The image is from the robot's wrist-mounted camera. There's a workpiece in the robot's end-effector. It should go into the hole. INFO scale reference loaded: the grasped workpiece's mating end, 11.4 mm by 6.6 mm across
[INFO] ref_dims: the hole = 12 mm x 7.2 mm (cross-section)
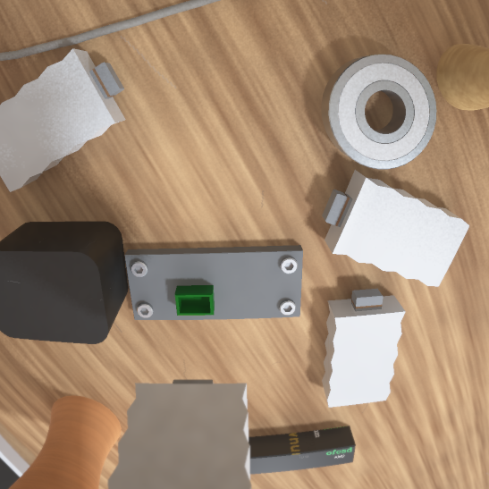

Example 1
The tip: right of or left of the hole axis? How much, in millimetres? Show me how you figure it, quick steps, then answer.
Tip at x=193, y=387, hole at x=194, y=305
Gap along the axis ≈ 45.3 mm
Pushed straight in, it lands at x=203, y=309
Its miss has a component of 9.4 px right
Scale that way ≈ 2.61 px/mm
Offset = 9.4 / 2.61 = 3.6 mm
So: 3.6 mm right
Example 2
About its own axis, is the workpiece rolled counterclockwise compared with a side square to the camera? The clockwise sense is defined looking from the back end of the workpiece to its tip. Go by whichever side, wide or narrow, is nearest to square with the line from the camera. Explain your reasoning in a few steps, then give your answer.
Across its tip, its midline runs from x=175, y=387 to x=212, y=387
Square to the camera, that would run from x=175, y=385 to x=212, y=389
So it's rolled about 10° counterclockwise
So: Yes
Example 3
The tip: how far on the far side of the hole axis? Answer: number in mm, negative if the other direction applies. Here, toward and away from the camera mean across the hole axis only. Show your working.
Tip at x=193, y=387, hole at x=194, y=305
Gap along the axis ≈ 45.3 mm
Pushed straight in, it lands at x=203, y=309
Its miss has a component of 2.5 px away from the camera
Scale that way ≈ 2.23 px/mm
Offset = 2.5 / 2.23 = 1.1 mm
So: 1.1
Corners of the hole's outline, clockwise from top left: x=178, y=297, x=209, y=296, x=210, y=313, x=179, y=313
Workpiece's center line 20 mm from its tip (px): x=188, y=438
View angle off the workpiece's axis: 42°
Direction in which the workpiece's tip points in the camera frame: [-0.03, -0.34, 0.94]
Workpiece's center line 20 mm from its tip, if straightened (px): x=188, y=438
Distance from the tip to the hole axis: 3.7 mm
